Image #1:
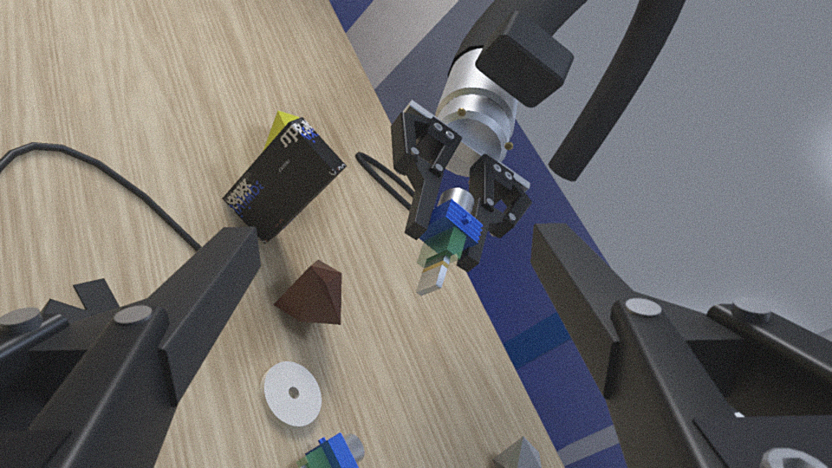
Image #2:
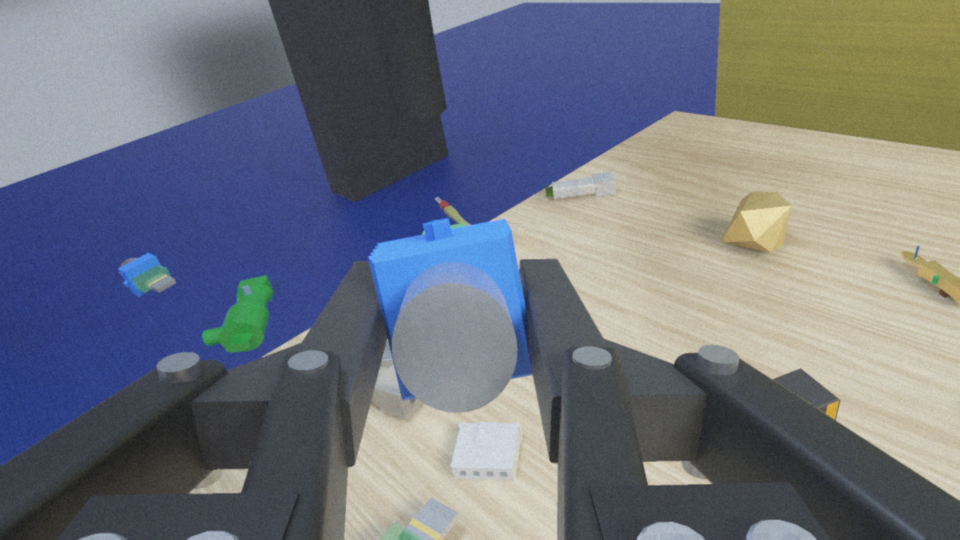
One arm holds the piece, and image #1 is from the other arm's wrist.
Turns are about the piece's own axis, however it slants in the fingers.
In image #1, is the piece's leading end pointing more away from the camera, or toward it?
Toward

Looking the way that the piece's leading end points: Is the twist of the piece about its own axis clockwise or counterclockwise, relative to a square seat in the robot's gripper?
Counterclockwise

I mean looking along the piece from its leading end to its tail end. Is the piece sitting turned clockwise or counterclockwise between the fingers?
Clockwise

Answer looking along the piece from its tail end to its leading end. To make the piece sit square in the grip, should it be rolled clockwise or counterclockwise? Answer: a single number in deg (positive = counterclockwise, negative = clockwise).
-10
